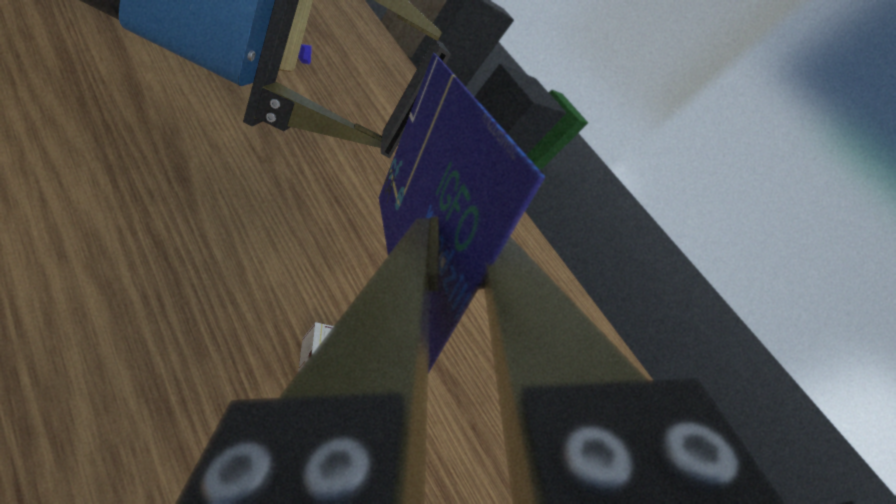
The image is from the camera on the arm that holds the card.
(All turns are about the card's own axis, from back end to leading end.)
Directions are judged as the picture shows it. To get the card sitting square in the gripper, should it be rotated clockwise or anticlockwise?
anticlockwise
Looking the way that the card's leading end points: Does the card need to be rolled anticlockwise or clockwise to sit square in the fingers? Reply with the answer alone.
anticlockwise
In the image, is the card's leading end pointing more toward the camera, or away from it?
away
